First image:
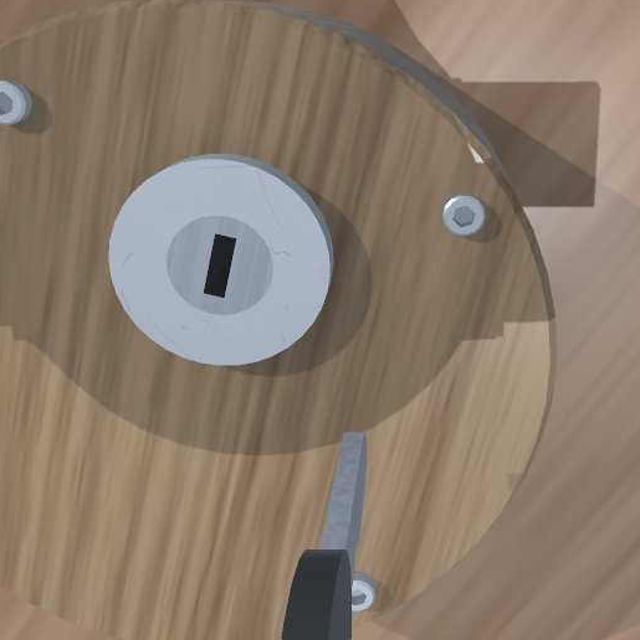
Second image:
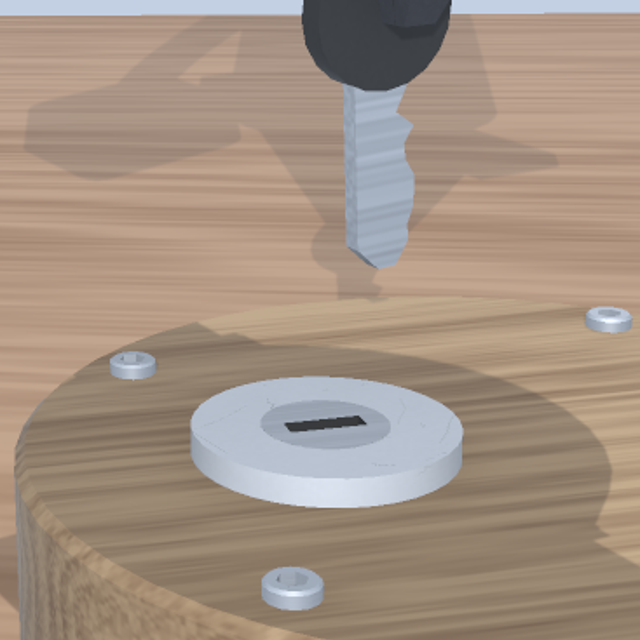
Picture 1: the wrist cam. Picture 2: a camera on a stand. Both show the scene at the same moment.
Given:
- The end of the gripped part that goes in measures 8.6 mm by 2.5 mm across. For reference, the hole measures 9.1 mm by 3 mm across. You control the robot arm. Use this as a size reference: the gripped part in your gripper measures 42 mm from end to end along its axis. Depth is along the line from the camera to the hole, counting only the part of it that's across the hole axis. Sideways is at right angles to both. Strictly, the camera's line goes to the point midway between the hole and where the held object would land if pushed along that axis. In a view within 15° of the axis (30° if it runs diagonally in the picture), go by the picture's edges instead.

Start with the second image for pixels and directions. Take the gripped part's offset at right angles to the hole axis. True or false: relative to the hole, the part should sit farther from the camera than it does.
False

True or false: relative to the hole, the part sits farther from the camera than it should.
True

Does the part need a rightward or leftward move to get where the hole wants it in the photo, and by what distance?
Leftward, 6 mm

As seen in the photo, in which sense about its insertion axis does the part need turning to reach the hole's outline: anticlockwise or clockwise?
clockwise

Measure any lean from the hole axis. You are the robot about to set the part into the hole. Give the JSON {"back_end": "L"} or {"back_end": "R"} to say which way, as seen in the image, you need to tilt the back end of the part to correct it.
{"back_end": "R"}

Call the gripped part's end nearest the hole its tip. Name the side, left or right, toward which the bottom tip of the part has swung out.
right

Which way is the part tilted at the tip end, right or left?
Right
